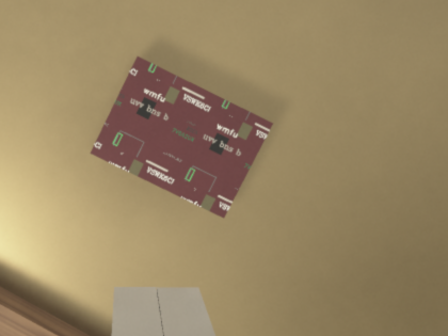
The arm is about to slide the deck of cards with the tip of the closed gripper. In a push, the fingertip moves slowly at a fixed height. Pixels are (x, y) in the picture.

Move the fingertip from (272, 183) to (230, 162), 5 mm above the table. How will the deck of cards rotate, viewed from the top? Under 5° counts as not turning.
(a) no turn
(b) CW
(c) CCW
a
